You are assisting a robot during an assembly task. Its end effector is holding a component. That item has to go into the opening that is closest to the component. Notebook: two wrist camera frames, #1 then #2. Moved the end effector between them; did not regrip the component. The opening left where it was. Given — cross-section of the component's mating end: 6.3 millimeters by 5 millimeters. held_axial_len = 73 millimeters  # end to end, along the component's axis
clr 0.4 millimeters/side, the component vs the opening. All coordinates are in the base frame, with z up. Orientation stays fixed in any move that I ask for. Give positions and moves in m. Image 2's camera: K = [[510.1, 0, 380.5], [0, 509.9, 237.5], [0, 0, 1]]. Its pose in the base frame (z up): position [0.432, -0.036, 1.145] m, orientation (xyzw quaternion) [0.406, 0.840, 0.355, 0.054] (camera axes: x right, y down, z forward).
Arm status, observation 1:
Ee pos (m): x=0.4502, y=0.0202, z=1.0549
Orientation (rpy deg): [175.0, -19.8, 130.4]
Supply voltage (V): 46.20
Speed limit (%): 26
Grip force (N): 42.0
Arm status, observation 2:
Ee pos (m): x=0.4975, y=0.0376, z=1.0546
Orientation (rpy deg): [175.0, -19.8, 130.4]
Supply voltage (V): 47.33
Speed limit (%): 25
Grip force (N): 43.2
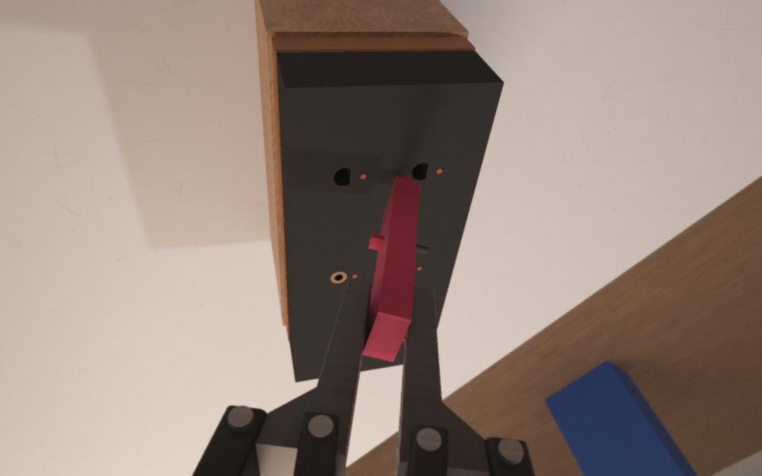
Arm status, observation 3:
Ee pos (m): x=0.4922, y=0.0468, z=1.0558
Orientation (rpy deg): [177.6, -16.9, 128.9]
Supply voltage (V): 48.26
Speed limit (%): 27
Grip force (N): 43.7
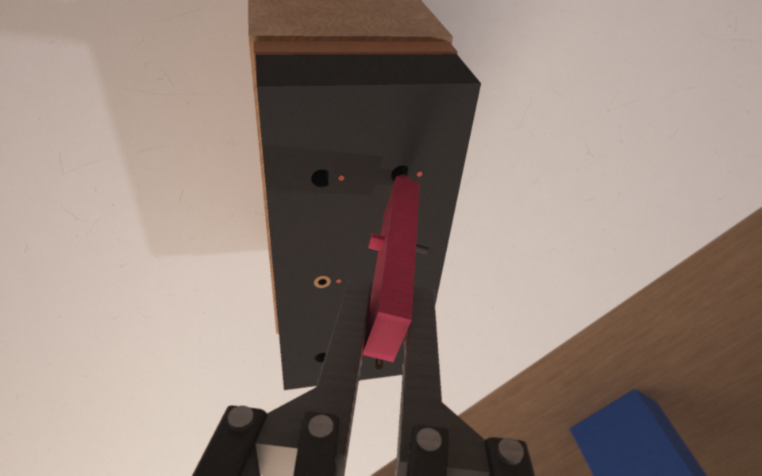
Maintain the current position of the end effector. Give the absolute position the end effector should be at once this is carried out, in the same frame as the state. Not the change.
x=0.4922, y=0.0468, z=1.0558

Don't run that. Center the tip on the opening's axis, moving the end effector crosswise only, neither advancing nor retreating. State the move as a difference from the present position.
x=-0.0011, y=-0.0011, z=0.0000
